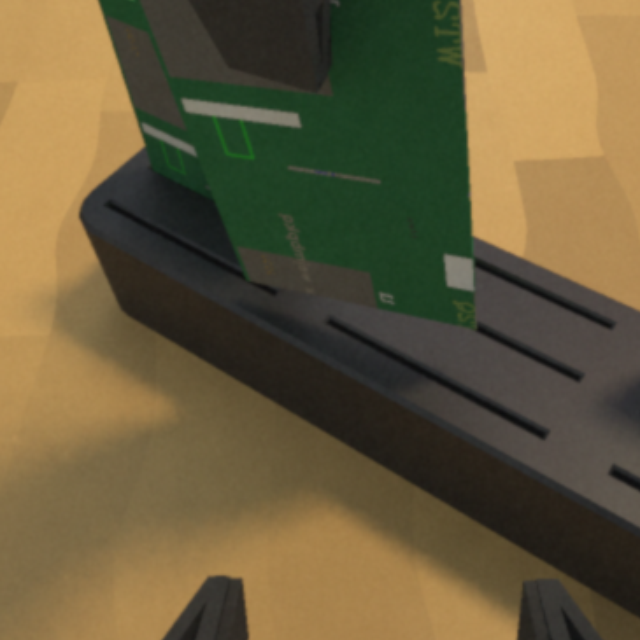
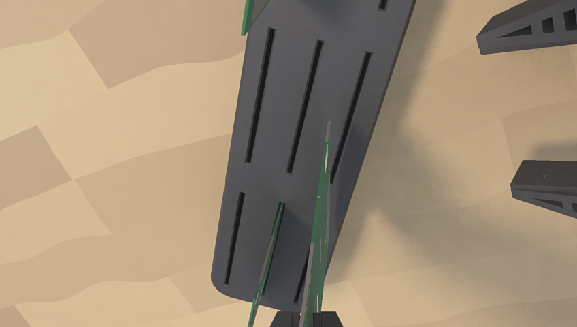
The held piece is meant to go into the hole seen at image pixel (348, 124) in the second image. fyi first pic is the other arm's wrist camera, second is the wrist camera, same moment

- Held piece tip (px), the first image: [356, 302]
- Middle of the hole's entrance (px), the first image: [430, 373]
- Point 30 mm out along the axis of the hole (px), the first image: [437, 285]
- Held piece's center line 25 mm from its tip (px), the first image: [336, 220]
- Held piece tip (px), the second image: [328, 182]
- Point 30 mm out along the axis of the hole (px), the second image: [342, 169]
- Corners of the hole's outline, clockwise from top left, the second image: [366, 55], [370, 56], [332, 183], [328, 182]
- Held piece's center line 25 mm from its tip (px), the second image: [322, 231]
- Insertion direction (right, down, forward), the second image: [0.16, -0.53, 0.83]
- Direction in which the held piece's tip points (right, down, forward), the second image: [0.14, -0.63, 0.77]
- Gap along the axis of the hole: 9.3 mm
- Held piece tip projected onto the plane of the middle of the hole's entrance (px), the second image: [330, 168]
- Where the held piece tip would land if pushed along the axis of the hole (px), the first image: [357, 328]
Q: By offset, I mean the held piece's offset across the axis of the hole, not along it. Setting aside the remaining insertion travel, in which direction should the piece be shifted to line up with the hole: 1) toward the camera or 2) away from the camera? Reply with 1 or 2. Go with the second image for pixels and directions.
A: 1
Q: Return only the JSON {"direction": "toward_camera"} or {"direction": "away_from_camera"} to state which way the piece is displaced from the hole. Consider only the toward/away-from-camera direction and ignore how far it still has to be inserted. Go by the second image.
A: {"direction": "away_from_camera"}
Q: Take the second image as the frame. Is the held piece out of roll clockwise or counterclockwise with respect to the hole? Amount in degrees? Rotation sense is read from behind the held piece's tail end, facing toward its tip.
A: 12.4° counterclockwise
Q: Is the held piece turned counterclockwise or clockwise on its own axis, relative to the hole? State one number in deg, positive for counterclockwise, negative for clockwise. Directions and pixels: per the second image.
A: +12.4
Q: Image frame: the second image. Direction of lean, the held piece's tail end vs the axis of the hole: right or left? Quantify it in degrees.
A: 1.7° right
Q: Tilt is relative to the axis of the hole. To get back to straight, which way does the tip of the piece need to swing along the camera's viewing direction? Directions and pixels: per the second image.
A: Away from the camera
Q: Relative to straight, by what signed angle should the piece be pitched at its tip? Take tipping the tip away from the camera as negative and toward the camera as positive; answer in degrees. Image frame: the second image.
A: -6.8°
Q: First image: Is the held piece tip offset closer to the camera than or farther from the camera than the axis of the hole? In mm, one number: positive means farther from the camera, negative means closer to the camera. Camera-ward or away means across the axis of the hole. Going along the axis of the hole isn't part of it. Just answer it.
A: +12.0
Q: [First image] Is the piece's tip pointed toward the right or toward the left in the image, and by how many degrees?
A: Toward the right, 6.9°
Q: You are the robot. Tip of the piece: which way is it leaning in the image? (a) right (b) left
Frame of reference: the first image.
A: a
